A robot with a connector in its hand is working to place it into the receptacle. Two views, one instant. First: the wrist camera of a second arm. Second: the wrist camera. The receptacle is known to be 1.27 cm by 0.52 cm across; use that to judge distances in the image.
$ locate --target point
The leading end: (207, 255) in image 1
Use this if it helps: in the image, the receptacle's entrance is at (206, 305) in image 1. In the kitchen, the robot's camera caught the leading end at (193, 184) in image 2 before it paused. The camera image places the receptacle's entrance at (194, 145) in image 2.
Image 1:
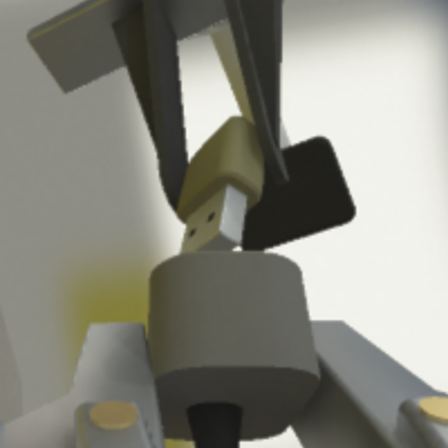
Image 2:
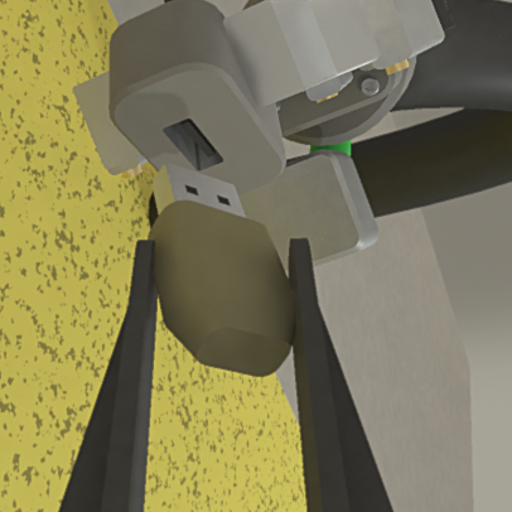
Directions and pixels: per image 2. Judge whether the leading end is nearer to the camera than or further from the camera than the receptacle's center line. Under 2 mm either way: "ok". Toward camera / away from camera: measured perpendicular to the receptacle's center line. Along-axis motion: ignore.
Nearer
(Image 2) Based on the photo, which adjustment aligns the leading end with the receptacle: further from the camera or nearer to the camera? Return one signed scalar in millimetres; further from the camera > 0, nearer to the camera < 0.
5
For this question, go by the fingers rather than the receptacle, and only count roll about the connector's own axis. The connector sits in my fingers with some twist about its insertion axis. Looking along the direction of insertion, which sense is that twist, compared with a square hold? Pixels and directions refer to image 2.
Clockwise
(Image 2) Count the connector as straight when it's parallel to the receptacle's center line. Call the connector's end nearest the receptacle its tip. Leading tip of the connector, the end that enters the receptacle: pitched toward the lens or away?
Away
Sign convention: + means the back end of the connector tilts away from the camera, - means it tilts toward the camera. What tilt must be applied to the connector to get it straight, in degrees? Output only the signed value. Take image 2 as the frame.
+15
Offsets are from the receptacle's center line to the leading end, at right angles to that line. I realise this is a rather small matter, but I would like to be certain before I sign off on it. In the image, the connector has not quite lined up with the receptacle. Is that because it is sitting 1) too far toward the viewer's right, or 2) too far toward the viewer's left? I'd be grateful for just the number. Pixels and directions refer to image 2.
2
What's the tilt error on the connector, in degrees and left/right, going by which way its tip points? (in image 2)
7° left
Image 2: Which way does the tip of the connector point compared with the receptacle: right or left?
Left
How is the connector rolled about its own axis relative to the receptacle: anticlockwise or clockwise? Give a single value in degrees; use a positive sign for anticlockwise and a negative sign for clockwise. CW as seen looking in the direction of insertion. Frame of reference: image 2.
32
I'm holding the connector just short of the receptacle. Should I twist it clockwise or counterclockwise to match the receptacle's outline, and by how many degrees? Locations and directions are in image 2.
Clockwise, 32 degrees.
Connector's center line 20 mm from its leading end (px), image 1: (222, 178)
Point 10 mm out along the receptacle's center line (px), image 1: (202, 249)
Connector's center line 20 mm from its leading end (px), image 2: (220, 274)
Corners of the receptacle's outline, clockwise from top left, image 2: (160, 129), (190, 117), (225, 161), (197, 171)
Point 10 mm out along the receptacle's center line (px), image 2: (198, 194)
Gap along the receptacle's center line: 12 mm
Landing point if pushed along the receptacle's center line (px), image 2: (188, 127)
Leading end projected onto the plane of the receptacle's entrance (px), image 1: (212, 318)
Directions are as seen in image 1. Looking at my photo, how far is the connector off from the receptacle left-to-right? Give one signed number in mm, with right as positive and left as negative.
+1 mm
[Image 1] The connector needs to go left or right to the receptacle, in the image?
Left
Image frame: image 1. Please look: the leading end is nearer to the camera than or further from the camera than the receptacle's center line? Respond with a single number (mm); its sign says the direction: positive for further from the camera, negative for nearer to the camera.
5
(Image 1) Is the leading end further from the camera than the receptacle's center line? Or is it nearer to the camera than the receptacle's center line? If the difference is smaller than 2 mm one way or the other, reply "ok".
Further
